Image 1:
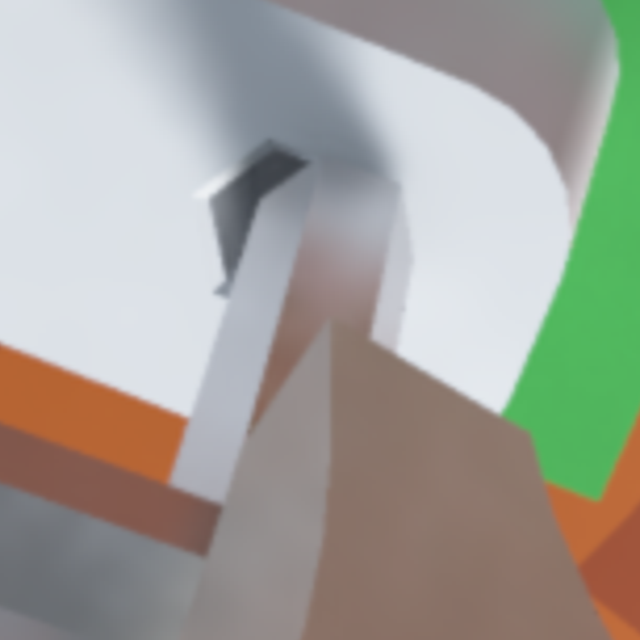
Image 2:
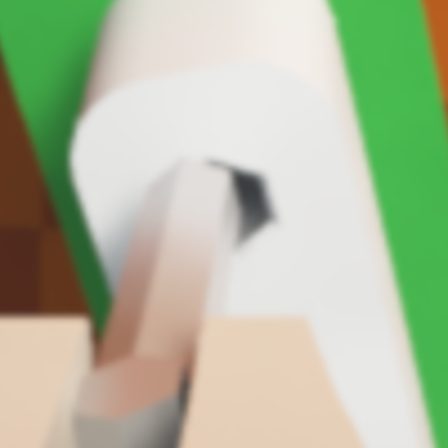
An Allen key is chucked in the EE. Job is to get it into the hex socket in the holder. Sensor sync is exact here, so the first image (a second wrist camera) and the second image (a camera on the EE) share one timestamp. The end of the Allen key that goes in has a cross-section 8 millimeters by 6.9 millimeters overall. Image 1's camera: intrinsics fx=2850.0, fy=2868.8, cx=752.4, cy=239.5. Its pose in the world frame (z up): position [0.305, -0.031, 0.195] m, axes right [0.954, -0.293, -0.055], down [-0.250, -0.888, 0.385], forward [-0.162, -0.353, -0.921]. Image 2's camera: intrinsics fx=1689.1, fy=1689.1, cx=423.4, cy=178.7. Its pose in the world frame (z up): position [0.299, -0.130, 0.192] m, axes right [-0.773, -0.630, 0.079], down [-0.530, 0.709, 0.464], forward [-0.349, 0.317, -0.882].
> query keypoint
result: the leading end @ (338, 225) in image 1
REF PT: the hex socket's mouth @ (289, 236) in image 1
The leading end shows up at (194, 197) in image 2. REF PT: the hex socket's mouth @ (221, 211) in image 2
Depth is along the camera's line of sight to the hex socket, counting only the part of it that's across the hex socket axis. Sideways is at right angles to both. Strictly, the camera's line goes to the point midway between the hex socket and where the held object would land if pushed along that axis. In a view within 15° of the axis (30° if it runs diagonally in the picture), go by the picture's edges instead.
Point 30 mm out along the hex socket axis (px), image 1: (132, 531)
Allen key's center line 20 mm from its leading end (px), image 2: (170, 309)
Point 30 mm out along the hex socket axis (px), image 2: (209, 424)
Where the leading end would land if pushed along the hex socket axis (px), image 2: (195, 194)
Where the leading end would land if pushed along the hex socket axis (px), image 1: (340, 222)
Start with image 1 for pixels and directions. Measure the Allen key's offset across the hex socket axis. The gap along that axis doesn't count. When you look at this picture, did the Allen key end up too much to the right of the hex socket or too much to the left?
right
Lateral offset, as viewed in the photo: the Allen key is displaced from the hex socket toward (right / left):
Right
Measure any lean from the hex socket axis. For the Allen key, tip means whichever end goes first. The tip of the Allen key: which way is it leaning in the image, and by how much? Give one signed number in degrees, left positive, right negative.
5°
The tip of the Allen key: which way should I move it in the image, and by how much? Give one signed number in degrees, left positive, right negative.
-5°
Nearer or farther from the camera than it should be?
nearer
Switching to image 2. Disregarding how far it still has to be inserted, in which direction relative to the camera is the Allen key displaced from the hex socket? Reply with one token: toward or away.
toward
